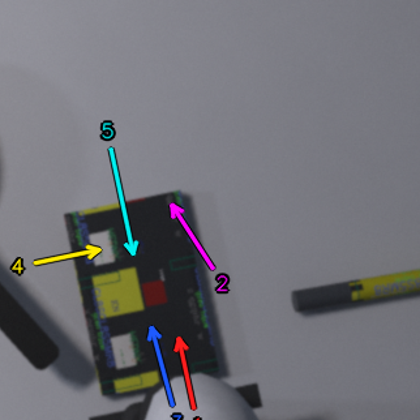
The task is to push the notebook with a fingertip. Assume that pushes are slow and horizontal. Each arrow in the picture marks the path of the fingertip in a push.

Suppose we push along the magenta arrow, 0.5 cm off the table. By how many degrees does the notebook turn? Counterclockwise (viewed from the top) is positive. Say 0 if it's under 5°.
9

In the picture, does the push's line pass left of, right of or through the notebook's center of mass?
Right of it

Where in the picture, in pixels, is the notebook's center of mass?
(140, 292)

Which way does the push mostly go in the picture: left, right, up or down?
up

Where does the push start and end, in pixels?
From (212, 268) to (172, 205)
